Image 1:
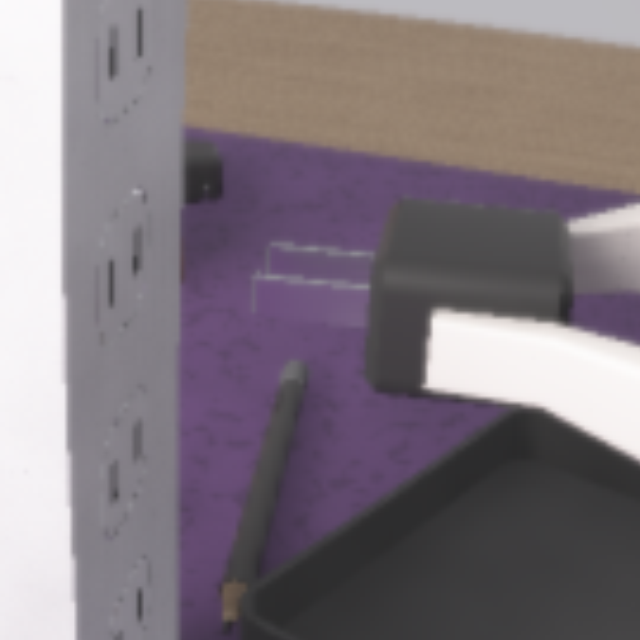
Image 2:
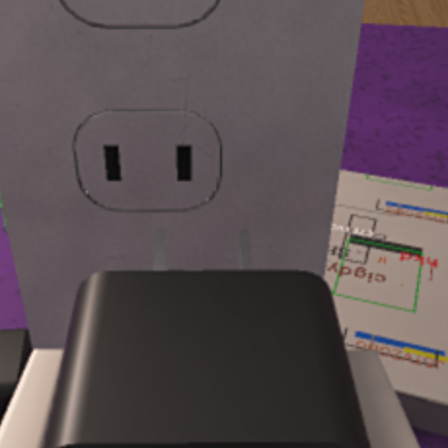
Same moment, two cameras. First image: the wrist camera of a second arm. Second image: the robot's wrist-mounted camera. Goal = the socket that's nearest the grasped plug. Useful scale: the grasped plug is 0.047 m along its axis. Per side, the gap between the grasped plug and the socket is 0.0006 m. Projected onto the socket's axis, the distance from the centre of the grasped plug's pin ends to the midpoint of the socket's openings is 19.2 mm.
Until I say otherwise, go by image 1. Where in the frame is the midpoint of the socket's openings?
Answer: (124, 266)

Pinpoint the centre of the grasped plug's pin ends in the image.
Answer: (260, 277)

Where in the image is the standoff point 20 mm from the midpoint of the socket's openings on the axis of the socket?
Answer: (253, 282)

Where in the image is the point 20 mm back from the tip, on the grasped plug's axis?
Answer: (387, 291)

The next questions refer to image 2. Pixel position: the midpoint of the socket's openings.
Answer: (148, 163)

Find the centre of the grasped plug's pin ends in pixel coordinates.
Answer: (203, 244)

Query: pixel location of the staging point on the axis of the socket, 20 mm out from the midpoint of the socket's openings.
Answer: (140, 229)

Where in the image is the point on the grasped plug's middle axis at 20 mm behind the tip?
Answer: (204, 334)

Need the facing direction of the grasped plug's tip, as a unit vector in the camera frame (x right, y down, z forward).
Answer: [0.00, -0.59, 0.81]

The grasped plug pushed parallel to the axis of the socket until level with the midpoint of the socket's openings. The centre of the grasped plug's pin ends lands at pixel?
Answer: (202, 180)

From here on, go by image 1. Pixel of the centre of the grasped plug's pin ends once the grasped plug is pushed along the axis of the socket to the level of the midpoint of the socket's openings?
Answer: (142, 263)

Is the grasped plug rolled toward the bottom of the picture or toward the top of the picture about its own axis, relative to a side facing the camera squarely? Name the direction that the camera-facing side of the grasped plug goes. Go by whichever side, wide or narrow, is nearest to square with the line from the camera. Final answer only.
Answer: Down

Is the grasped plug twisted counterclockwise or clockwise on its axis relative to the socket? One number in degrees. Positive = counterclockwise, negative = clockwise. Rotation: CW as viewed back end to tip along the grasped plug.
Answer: 0

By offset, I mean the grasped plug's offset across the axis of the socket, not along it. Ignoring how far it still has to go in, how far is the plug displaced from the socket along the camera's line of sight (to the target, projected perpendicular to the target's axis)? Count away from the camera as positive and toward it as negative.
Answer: +10.2 mm

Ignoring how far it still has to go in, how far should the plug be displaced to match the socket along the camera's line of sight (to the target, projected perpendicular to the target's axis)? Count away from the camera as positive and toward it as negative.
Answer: -10.2 mm

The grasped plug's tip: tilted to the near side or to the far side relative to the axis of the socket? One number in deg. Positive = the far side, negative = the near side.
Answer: 0

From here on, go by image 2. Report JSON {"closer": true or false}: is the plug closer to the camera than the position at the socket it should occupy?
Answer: {"closer": false}

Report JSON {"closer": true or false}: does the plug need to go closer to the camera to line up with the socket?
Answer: {"closer": true}

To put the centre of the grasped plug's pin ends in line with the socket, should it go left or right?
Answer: Left

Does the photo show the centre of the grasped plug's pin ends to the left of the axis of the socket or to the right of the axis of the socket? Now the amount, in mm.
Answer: Right, 9.9 mm
